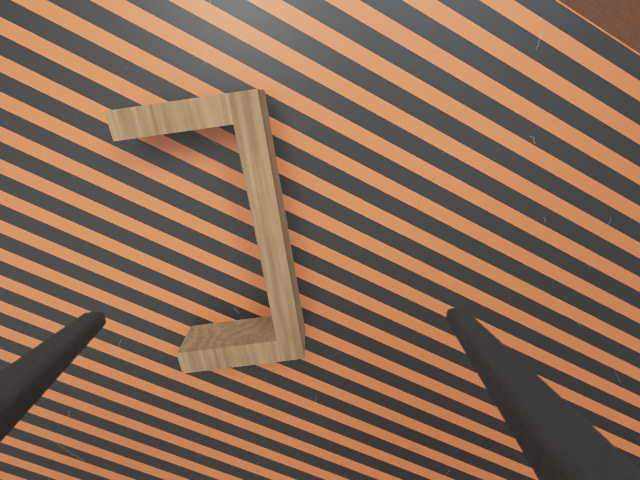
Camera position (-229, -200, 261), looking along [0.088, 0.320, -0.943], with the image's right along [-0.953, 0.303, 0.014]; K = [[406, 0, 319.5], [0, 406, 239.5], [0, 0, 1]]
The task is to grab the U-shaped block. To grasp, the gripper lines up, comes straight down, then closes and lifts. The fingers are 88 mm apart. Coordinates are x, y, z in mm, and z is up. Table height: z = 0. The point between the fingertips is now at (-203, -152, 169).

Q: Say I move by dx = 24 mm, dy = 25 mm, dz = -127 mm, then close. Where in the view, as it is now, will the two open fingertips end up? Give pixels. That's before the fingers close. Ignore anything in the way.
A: (193, 252) and (346, 251)

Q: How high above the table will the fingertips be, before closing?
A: 42 mm

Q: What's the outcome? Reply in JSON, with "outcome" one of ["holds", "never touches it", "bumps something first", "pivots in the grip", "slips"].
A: {"outcome": "never touches it"}

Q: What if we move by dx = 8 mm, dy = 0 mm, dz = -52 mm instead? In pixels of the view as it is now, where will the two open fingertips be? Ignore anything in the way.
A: (152, 254) and (384, 252)

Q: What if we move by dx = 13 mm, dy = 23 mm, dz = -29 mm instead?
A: (142, 341) and (397, 338)

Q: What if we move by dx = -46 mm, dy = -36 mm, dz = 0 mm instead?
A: (218, 121) and (617, 120)

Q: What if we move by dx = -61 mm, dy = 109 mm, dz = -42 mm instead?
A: (402, 442) and (605, 439)

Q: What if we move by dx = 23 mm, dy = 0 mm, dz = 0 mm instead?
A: (27, 342) and (362, 338)

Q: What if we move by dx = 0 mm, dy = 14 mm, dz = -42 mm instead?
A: (179, 292) and (419, 290)

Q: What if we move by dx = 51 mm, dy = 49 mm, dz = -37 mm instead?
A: (92, 409) and (317, 406)
